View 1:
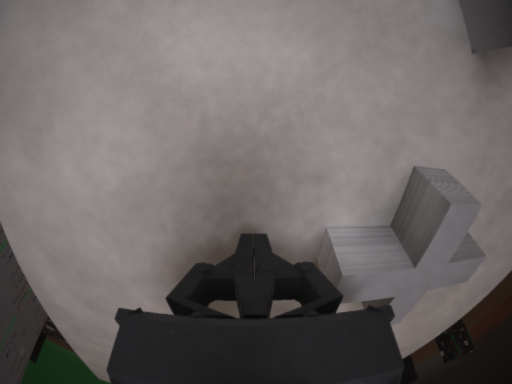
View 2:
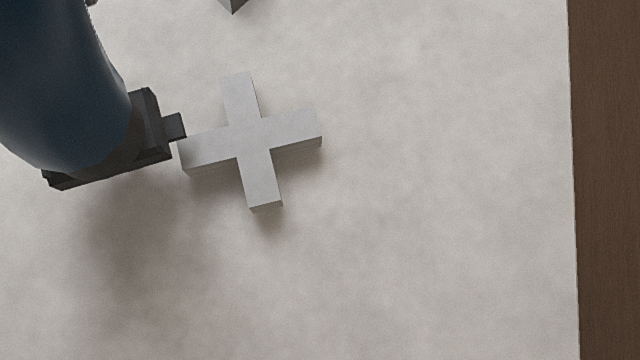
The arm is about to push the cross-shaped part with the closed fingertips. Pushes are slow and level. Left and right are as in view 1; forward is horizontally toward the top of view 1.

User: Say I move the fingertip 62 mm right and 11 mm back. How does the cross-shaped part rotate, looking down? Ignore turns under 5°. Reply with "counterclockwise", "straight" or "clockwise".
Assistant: straight

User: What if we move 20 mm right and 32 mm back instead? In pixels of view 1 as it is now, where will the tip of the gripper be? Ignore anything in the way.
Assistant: (288, 283)

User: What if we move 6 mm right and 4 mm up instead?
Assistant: (266, 251)

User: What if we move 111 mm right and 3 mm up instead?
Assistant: (442, 236)
